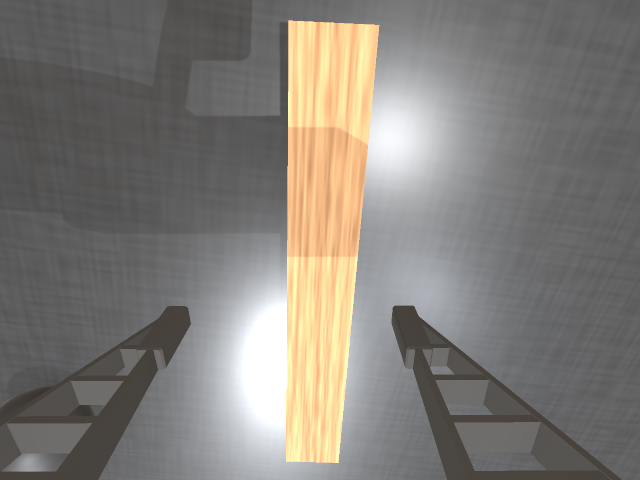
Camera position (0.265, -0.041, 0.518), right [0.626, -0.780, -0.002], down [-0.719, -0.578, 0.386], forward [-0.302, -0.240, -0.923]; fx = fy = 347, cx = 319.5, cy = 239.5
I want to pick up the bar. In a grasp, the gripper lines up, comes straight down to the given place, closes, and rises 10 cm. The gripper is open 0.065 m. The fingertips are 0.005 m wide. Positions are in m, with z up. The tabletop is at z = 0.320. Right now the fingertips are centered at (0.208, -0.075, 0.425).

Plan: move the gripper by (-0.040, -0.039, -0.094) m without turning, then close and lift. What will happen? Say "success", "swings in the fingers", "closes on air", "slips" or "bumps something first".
success
